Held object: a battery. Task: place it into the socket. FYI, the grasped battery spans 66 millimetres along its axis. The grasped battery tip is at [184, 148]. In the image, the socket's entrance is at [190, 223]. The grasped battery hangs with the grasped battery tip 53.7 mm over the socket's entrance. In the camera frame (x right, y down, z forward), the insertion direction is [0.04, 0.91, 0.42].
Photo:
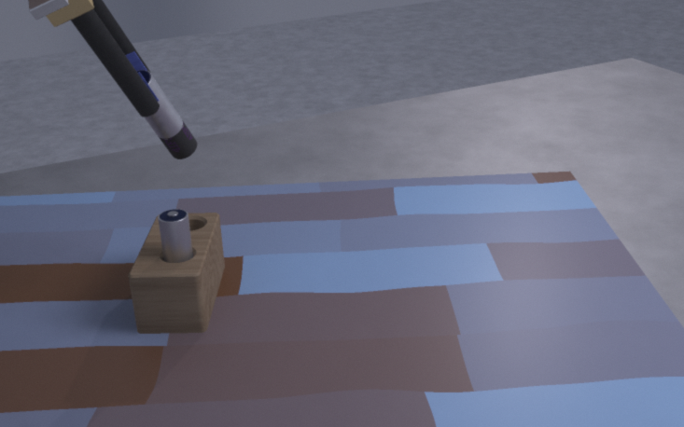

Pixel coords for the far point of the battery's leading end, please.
[181, 139]
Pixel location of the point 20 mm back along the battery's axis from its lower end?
[170, 129]
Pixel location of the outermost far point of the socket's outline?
[189, 217]
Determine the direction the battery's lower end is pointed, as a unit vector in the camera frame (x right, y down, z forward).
[0.29, 0.56, 0.78]
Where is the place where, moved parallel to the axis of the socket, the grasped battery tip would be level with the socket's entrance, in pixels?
[193, 222]
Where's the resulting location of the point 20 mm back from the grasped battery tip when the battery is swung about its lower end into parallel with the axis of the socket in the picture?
[180, 119]
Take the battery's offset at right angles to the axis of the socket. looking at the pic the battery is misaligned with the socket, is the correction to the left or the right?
to the left
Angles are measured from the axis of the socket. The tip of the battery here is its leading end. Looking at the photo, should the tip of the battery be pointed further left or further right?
It should be pointed further left.
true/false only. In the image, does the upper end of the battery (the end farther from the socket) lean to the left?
true
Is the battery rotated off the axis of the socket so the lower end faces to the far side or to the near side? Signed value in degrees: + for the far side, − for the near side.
25.6
